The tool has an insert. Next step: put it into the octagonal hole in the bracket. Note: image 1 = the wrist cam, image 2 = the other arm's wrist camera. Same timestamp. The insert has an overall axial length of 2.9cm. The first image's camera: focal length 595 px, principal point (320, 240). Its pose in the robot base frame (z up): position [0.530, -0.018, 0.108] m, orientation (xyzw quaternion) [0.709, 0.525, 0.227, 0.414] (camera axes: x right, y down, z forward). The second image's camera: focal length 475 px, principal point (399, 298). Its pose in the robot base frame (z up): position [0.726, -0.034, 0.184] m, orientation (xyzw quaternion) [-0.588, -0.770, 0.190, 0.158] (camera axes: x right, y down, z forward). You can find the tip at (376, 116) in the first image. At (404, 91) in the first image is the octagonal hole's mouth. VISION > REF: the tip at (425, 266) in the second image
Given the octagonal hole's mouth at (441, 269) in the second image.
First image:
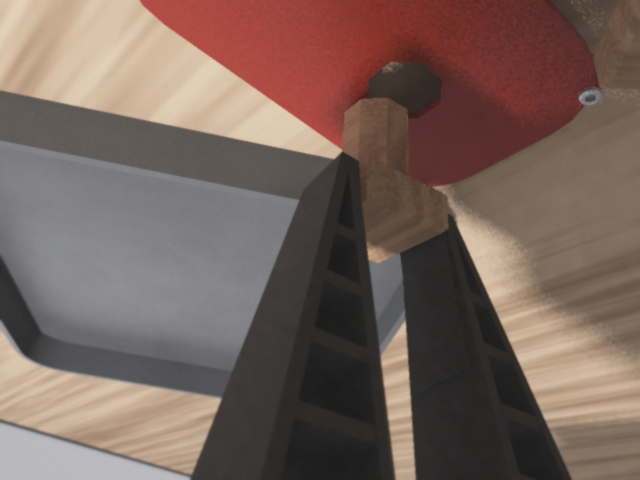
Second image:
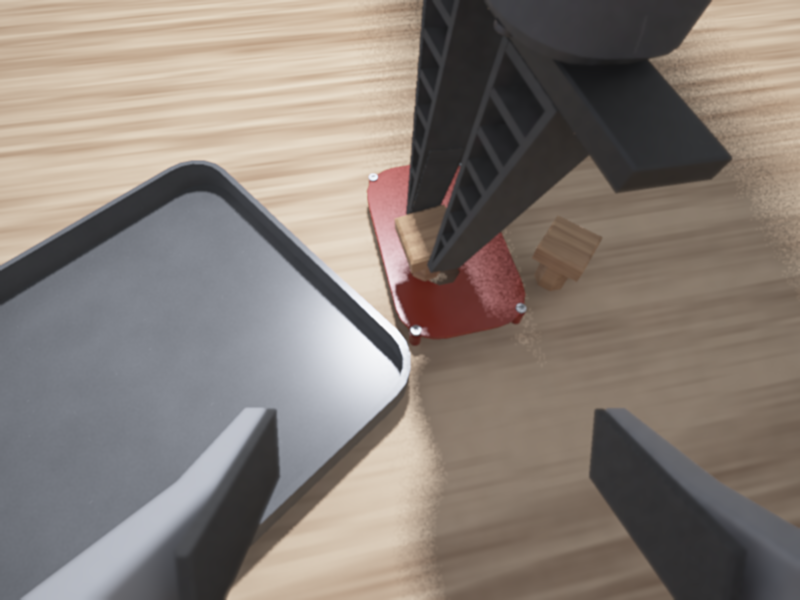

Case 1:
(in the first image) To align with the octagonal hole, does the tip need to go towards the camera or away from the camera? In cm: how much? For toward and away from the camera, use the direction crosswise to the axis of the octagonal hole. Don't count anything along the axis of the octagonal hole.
towards, 0.4 cm
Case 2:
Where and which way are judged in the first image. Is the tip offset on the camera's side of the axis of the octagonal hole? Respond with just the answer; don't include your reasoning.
no
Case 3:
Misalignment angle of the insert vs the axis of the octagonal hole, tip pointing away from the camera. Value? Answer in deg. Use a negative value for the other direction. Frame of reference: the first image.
-7
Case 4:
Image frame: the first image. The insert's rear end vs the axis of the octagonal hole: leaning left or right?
right
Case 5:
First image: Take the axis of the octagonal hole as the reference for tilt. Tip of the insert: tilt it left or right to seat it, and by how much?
Right by 2°
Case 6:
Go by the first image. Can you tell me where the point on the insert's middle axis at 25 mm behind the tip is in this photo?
(373, 216)
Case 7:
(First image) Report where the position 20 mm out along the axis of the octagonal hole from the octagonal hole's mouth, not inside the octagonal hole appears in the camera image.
(401, 162)
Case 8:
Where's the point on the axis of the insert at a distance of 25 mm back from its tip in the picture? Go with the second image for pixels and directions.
(428, 237)
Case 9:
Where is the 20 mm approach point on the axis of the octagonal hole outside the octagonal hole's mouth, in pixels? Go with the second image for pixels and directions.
(446, 242)
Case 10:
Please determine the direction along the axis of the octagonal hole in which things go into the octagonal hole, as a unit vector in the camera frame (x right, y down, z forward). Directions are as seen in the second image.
[-0.02, 0.48, 0.88]
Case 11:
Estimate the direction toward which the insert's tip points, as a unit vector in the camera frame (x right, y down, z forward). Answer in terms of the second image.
[0.01, 0.37, 0.93]
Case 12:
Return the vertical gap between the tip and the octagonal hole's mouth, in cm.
0.3 cm
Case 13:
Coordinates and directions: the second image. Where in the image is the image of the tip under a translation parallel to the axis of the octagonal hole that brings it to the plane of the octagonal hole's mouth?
(424, 270)
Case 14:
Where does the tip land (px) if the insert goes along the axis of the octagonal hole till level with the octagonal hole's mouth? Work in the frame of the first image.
(377, 106)
